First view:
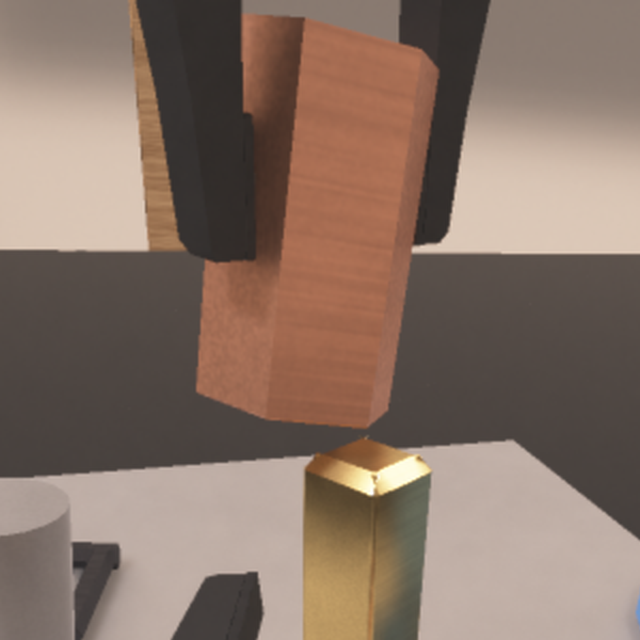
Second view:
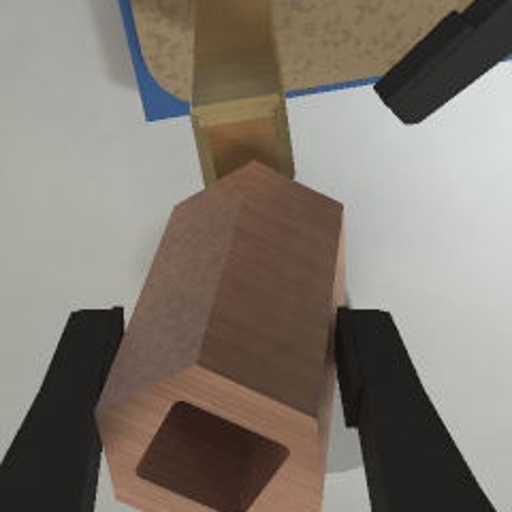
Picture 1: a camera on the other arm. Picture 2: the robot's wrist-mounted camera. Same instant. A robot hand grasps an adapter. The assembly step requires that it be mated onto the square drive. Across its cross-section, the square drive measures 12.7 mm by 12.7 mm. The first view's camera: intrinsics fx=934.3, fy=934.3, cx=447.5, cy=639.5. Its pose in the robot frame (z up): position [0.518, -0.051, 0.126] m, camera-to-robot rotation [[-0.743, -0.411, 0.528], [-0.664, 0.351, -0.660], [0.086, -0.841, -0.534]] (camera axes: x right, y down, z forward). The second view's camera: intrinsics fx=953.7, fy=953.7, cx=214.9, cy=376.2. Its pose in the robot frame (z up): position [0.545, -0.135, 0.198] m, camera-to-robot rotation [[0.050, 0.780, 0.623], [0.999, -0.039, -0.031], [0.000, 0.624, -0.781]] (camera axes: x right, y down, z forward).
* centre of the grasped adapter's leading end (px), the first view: (295, 403)
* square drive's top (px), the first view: (369, 454)
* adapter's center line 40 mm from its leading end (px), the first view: (333, 65)
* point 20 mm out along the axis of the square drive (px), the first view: (375, 297)
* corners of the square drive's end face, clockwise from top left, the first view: (312, 454), (363, 434), (424, 455), (375, 477)
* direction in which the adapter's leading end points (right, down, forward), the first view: [-0.18, 0.90, 0.41]
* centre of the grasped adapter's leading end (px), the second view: (261, 246)
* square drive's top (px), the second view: (244, 151)
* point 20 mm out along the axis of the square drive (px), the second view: (248, 226)
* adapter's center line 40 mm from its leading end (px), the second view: (213, 447)
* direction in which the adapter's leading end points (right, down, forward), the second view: [0.16, -0.64, 0.75]
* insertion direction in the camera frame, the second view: [0.00, -0.62, 0.78]
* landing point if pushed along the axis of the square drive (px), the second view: (260, 232)
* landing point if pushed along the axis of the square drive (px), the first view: (295, 430)
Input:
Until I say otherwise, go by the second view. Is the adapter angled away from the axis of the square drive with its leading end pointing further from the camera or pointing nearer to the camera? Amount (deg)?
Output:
nearer, 1°
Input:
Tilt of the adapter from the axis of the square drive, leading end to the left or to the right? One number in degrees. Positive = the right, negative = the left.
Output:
10
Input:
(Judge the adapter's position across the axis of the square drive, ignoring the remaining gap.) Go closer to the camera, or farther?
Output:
Closer.
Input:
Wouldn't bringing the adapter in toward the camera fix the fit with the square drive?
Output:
Yes
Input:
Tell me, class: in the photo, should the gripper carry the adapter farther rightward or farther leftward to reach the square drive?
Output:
It should carry it farther leftward.
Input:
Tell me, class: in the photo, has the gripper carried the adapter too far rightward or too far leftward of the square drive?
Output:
It has carried it too far rightward.
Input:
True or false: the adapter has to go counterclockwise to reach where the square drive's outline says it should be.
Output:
True.
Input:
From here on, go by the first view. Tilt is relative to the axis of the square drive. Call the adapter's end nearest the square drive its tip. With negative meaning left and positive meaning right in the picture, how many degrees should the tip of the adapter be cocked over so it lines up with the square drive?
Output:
6°
